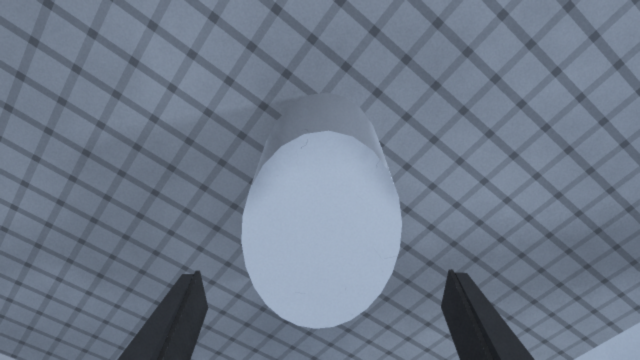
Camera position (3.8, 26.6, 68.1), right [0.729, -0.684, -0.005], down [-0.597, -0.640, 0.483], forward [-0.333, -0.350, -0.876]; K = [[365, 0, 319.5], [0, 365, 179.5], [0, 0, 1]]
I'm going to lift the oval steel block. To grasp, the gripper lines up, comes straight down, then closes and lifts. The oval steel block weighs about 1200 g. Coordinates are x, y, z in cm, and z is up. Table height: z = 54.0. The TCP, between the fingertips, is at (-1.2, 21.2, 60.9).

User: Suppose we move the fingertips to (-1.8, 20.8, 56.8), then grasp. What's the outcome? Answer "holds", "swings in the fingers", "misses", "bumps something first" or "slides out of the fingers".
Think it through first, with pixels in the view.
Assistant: Open fingertips: (233, 223) and (404, 222)
Their height above the table: 2.8 cm
Way in: clear.
The fingers overlap it by 1.3 cm from their tips.
Width at the pads: 5.4 cm
Once gripped, the pads press on it head-on.
Weight: about 1200 g
Center of mass: (321, 212), 0.1 cm horizontally from the middle of where it's gripped
The pads can hold that.
Answer: holds

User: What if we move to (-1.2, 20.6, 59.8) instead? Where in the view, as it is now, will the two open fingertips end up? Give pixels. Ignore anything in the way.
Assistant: (227, 274) and (442, 273)

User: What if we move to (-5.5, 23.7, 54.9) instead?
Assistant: (134, 205) and (285, 204)

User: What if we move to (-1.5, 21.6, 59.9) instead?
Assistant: (197, 264) and (418, 263)

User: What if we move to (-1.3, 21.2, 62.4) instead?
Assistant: (182, 340) and (456, 339)
